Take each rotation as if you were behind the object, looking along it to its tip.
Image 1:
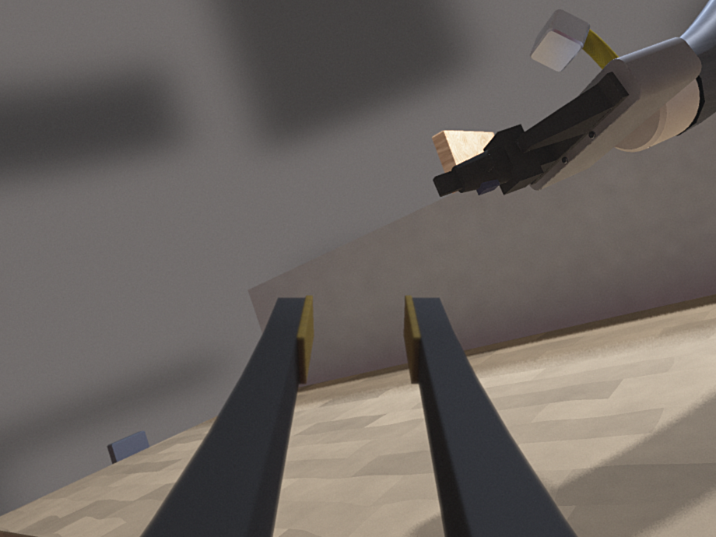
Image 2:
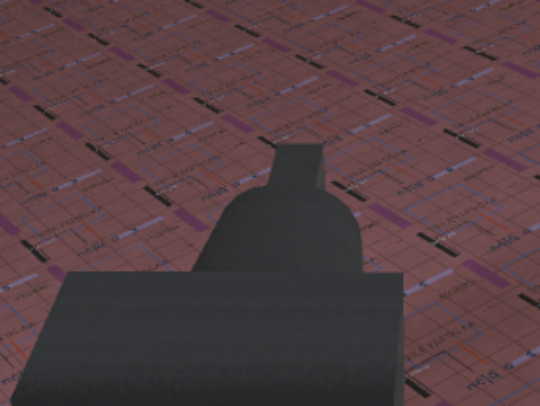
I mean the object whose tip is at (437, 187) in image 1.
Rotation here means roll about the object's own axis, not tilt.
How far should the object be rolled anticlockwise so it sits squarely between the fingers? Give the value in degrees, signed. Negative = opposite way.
-6.1
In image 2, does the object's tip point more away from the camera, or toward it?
away
